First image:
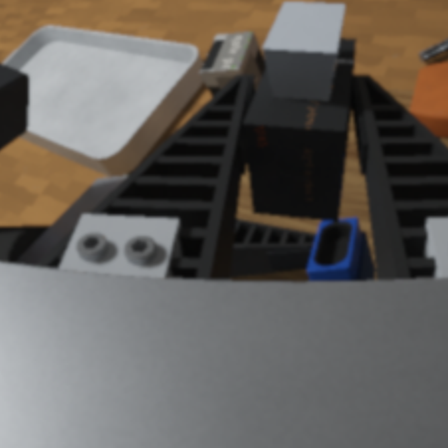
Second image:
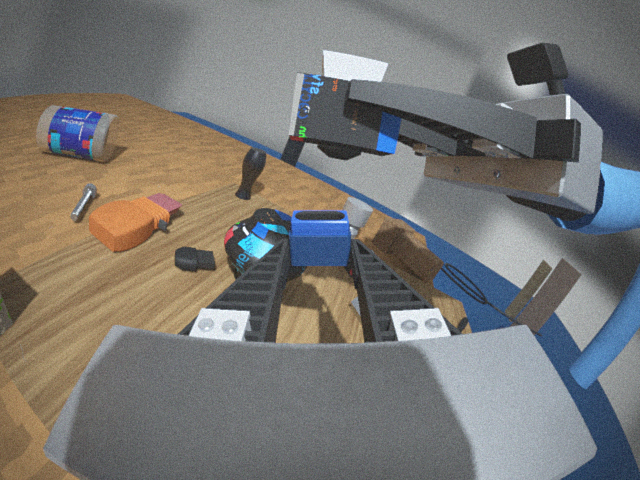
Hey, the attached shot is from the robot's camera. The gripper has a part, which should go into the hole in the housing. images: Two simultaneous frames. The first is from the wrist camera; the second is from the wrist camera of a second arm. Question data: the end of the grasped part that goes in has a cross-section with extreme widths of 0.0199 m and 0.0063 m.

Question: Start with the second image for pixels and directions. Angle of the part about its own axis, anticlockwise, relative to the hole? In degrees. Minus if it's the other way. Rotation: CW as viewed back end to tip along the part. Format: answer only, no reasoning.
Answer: 1
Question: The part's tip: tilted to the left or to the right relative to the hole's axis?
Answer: Left
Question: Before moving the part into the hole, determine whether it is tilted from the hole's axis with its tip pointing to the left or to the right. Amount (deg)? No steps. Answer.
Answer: 9° left
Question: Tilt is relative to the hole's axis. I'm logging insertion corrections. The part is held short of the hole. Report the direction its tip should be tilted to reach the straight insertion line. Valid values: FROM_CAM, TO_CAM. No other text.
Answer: FROM_CAM
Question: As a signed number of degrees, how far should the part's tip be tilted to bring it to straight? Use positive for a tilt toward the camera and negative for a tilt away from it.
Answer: -17°
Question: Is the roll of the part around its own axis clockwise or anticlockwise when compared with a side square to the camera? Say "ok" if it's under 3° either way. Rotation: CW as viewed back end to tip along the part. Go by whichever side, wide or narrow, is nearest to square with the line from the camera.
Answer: Anticlockwise
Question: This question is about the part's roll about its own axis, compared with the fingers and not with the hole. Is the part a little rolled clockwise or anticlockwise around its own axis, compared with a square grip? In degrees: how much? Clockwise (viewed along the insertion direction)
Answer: 8° clockwise
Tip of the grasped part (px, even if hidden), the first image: [307, 180]
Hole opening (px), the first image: [333, 242]
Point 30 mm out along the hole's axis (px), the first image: [310, 160]
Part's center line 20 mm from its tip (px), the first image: [307, 120]
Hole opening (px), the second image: [320, 215]
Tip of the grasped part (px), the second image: [337, 159]
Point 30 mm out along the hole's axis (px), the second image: [320, 154]
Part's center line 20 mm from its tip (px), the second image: [344, 116]
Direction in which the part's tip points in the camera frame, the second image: [-0.16, 0.96, 0.23]
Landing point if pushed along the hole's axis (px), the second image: [336, 215]
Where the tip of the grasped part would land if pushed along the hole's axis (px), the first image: [330, 257]
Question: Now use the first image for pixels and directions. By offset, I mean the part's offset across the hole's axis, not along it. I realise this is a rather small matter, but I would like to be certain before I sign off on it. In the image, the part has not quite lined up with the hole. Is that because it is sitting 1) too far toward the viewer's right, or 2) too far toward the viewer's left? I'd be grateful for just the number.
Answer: 2
